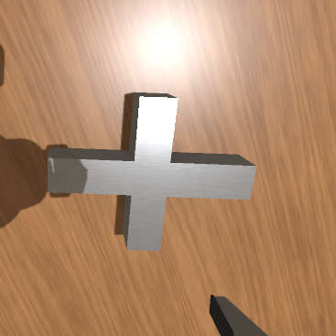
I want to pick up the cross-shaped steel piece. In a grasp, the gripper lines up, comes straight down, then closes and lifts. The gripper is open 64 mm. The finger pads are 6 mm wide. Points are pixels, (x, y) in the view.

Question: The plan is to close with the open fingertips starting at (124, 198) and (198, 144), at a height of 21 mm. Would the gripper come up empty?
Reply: No
